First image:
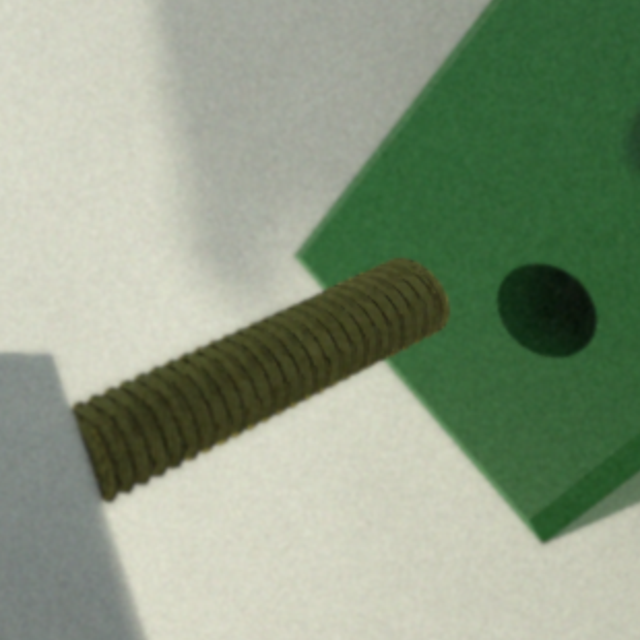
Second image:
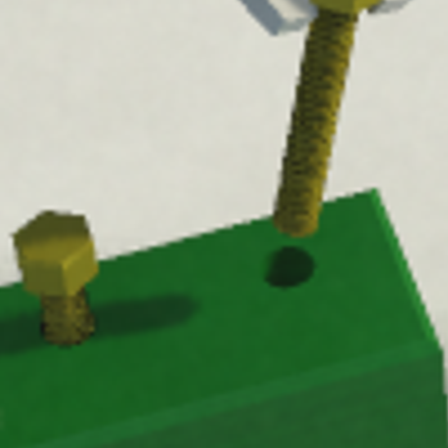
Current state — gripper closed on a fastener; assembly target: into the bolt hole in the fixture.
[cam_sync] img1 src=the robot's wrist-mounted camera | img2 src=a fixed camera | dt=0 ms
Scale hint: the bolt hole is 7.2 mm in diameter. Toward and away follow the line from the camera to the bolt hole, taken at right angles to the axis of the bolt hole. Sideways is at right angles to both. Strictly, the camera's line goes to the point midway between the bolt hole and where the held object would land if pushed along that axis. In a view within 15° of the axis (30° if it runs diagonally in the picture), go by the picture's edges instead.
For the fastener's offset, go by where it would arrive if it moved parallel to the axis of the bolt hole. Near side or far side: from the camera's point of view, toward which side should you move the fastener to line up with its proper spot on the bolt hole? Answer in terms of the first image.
Near side
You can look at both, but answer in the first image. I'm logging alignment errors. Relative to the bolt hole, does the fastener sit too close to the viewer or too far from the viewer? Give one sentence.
It sits too far from the viewer.
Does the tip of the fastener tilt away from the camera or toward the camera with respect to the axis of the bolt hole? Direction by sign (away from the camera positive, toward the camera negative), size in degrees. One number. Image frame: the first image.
-10
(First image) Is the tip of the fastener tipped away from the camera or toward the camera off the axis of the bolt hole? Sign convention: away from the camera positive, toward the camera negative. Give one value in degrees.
-10
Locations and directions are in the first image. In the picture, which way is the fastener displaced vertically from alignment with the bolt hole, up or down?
Up
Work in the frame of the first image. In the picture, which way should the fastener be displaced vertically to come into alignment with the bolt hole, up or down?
Down
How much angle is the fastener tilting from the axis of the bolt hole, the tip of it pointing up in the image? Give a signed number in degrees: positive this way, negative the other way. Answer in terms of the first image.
12
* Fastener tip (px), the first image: (414, 295)
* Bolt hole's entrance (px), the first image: (544, 309)
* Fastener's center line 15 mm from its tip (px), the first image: (266, 367)
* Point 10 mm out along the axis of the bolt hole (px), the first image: (472, 322)
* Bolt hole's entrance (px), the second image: (287, 267)
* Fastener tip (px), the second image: (293, 223)
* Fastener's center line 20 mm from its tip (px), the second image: (318, 99)
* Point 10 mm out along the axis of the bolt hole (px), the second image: (281, 215)
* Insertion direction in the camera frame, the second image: [0.00, 0.72, 0.69]
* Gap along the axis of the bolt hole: 11.6 mm
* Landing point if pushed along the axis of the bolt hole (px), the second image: (301, 284)
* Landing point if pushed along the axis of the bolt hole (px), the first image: (500, 283)
